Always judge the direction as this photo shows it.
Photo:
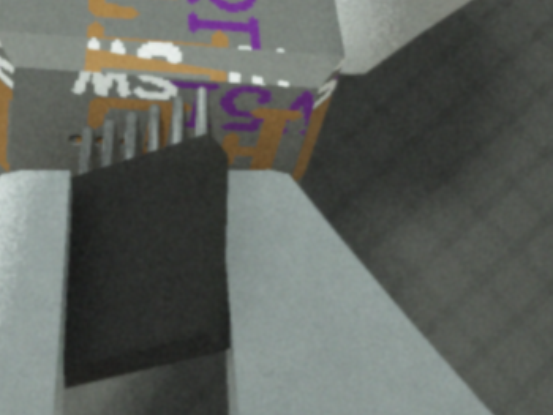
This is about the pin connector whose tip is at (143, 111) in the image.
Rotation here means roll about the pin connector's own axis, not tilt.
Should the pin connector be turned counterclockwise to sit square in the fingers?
No
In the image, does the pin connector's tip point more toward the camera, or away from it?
Away
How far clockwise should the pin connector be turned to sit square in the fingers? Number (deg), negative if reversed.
+31
